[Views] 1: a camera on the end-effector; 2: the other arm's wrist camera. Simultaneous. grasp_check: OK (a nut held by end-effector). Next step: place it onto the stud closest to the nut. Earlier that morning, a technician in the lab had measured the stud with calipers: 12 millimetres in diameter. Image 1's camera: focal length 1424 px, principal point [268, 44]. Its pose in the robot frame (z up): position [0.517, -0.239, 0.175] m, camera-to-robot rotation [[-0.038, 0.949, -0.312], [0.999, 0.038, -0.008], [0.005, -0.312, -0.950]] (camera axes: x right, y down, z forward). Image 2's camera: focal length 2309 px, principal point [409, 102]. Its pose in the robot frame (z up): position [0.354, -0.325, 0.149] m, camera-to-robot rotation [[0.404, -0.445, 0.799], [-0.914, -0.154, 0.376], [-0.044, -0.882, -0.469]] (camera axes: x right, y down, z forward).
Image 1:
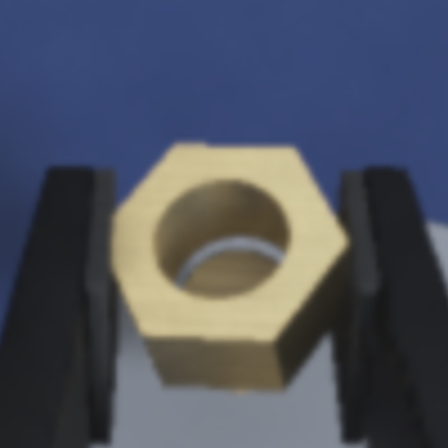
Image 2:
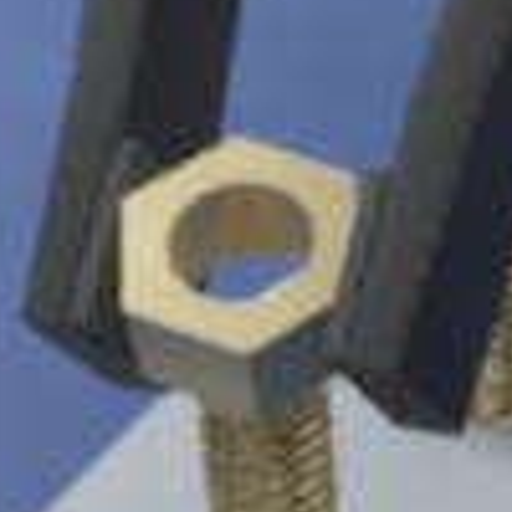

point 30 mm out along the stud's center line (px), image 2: [233, 67]
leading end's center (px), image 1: [236, 294]
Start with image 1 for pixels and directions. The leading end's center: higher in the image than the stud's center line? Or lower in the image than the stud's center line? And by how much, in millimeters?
0.1 mm higher
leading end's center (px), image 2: [255, 313]
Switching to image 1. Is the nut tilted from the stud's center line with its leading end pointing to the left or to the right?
right
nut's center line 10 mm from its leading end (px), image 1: [221, 238]
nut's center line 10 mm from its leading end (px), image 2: [240, 242]
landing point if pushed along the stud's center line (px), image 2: [260, 377]
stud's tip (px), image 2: [261, 376]
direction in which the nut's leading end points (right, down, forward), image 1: [0.11, 0.63, 0.77]
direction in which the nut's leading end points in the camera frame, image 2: [0.07, 0.64, 0.76]
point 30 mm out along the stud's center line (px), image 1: [231, 252]
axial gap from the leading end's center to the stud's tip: 6.6 mm
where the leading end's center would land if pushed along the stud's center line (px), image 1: [237, 304]
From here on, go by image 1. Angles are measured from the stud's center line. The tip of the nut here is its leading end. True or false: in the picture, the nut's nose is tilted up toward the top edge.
False
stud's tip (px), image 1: [237, 305]
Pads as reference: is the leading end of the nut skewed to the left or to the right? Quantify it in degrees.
9° right
